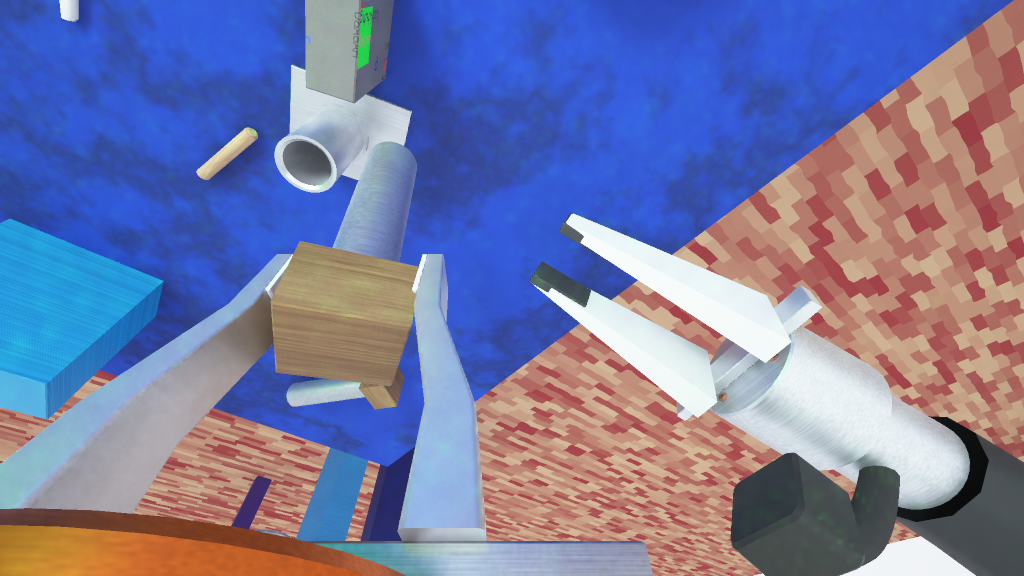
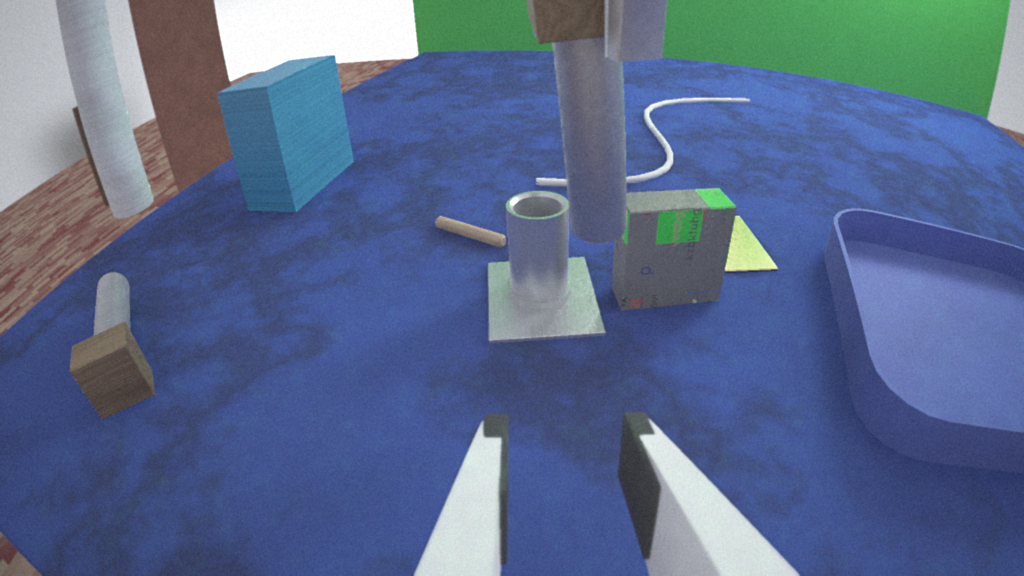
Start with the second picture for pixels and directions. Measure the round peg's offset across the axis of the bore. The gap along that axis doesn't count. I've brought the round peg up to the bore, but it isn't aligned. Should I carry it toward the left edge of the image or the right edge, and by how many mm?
The left edge, 25 mm
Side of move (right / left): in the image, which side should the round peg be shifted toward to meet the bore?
Left
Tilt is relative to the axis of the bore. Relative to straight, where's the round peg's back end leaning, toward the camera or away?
It's leaning toward the camera.
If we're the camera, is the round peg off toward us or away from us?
toward us
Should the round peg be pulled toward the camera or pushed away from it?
pushed
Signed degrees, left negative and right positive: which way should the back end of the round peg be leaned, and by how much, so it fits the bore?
+5°
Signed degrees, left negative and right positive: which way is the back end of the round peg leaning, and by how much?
-5°
